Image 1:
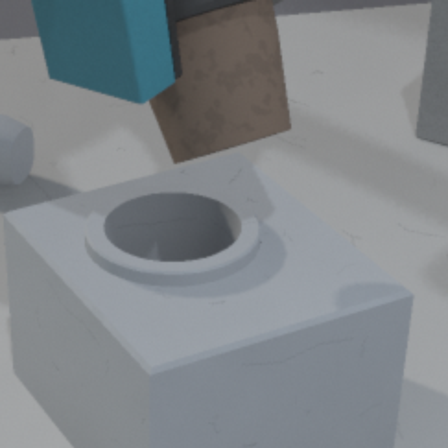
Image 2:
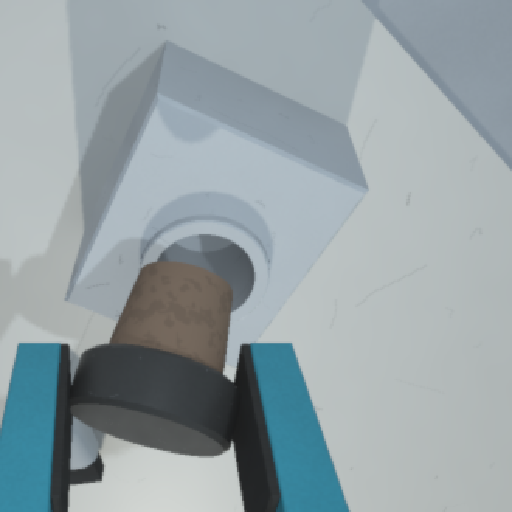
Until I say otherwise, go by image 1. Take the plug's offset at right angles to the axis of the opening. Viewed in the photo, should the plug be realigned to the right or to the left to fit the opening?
Left
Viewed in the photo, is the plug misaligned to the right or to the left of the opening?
Right
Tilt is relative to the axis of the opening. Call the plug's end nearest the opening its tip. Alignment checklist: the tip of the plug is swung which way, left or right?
right
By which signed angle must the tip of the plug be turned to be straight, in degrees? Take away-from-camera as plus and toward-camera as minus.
+28°
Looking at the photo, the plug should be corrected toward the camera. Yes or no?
No
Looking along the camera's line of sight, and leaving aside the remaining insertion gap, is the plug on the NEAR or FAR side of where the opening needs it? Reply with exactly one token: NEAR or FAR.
NEAR
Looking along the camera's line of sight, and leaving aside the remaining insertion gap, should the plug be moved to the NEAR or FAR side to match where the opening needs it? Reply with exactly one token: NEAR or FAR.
FAR
